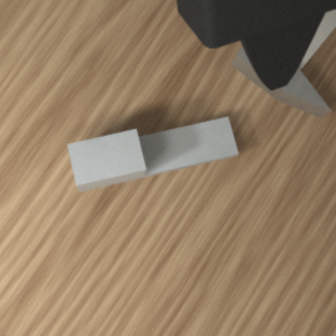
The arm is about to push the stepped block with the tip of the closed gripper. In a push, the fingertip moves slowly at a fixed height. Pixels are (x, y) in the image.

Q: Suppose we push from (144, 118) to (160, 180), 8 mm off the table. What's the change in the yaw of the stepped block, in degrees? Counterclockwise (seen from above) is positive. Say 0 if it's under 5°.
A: -40
